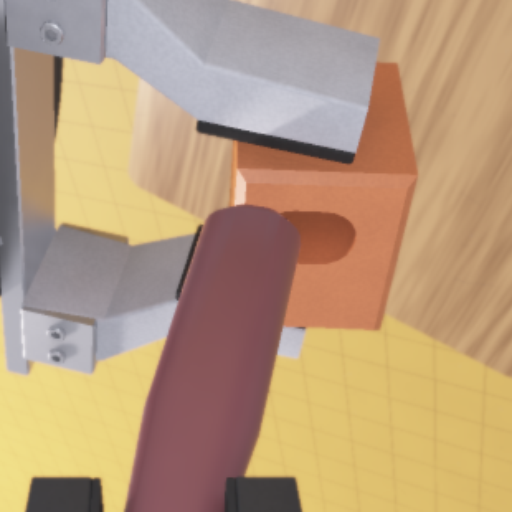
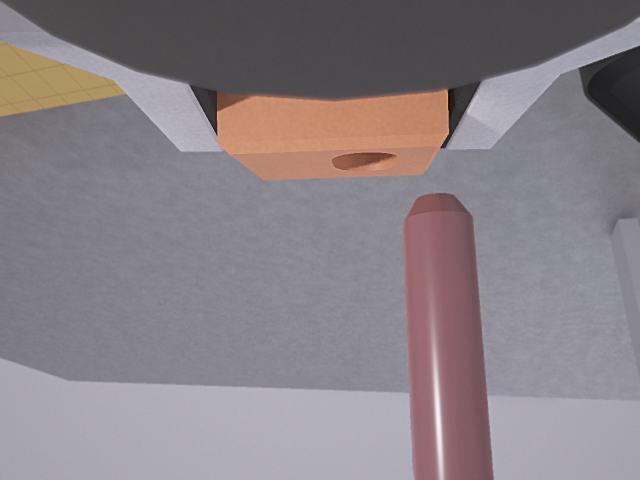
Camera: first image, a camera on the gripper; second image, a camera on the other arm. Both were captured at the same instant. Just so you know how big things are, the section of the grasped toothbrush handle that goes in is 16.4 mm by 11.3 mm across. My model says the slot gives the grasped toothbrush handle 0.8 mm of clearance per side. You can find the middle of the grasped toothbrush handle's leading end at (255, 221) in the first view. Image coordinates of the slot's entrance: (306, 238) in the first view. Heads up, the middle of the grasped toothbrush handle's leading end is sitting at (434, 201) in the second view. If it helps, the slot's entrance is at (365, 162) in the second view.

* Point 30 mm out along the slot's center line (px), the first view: (314, 364)
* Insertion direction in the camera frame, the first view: [0.06, -0.74, 0.67]
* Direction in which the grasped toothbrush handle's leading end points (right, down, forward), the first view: [0.24, -0.71, 0.66]
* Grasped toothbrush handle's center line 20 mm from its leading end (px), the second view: (441, 318)
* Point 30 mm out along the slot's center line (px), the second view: (368, 315)
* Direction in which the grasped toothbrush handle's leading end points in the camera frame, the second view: [-0.01, -0.97, 0.22]
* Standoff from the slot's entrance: 9 mm
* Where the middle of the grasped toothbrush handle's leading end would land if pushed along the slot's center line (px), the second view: (433, 148)
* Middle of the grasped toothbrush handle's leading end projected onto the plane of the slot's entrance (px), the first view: (255, 185)
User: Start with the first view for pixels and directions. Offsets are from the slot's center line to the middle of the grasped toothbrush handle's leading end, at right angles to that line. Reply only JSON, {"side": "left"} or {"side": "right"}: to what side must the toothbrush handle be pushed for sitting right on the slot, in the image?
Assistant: {"side": "right"}
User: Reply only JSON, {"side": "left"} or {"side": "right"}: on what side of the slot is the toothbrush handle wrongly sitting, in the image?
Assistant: {"side": "left"}
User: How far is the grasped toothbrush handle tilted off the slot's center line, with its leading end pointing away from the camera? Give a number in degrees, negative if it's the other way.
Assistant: 2
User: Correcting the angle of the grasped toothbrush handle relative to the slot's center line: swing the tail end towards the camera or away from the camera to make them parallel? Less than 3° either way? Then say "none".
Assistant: none
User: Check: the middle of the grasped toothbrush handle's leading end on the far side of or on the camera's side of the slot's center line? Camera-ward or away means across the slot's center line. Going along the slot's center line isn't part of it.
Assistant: Camera's side
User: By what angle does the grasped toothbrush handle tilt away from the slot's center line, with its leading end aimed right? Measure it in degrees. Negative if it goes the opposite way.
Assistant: 10
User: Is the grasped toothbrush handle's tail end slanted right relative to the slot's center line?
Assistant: No
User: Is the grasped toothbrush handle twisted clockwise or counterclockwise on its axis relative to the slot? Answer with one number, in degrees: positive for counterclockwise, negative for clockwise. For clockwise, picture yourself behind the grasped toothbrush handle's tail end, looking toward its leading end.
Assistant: 0
